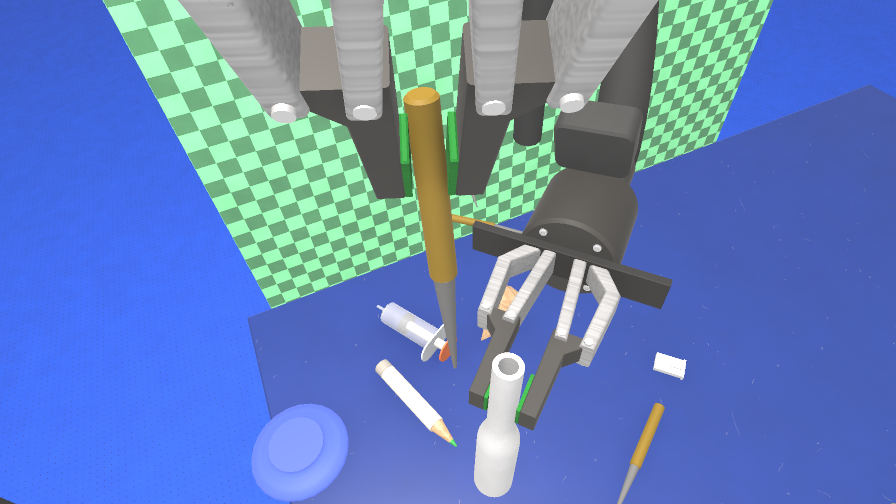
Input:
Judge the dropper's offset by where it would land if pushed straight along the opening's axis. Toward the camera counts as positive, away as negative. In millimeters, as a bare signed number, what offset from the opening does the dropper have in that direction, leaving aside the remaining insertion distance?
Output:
22.8
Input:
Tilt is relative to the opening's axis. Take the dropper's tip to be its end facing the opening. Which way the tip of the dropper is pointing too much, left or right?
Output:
It points too much to the right.
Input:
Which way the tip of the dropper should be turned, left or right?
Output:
It should be turned to the left.
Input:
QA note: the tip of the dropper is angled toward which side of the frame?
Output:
Right
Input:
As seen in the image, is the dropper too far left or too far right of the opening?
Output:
Too far left
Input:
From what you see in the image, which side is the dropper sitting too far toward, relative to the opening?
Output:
The left
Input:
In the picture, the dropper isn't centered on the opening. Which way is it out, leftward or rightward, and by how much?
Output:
Leftward, 22.6 mm
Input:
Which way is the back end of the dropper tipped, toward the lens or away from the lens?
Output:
Away from the lens
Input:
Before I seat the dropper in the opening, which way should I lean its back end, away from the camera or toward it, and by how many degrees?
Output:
Toward the camera, by 2 degrees.
